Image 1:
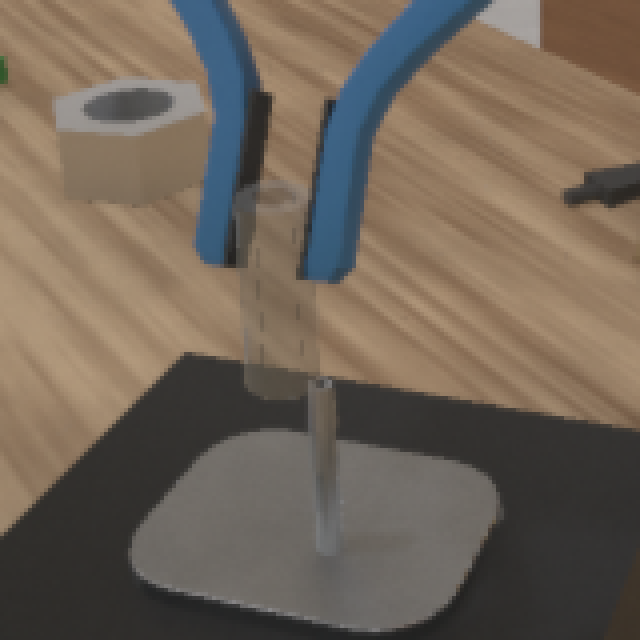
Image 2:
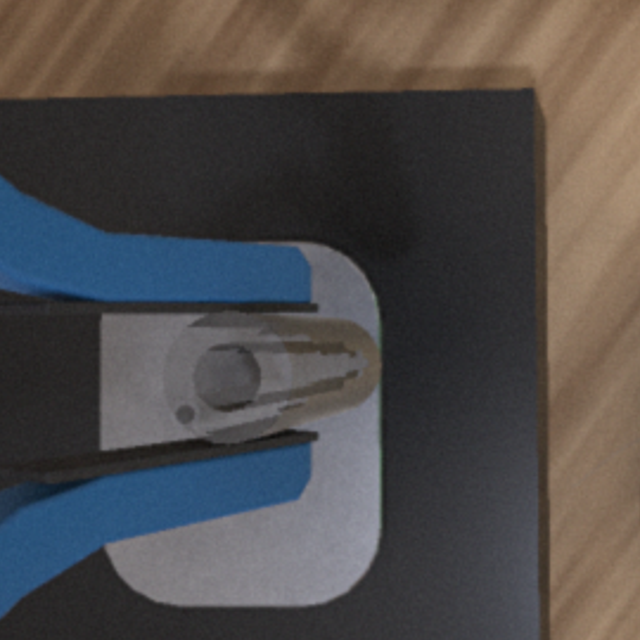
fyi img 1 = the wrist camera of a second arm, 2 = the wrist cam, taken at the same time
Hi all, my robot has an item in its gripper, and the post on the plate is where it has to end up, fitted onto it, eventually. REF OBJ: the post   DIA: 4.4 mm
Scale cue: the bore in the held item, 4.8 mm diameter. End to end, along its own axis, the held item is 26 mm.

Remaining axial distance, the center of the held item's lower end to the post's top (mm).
15 mm

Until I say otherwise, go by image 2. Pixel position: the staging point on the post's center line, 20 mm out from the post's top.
(89, 436)

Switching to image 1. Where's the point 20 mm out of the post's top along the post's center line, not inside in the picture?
(311, 261)

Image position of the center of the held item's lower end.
(283, 381)

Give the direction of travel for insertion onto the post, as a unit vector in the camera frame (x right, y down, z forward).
[0.00, 0.93, 0.37]

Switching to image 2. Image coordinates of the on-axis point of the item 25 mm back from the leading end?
(233, 376)

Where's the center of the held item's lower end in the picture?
(334, 365)

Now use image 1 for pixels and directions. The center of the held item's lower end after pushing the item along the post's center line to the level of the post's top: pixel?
(291, 479)

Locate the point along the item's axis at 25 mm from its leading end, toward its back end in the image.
(273, 204)

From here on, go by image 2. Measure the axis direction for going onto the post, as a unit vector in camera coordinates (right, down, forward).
[0.05, 0.01, 1.00]

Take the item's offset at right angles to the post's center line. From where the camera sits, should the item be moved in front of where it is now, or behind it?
behind

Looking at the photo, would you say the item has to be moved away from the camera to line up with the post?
Yes

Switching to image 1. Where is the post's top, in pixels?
(319, 384)

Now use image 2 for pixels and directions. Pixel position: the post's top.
(185, 414)

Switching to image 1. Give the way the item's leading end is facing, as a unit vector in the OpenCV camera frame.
[-0.02, 0.93, 0.37]

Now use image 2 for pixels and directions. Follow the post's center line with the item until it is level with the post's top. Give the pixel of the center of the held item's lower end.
(373, 358)

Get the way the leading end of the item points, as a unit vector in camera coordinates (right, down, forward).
[0.05, 0.03, 1.00]
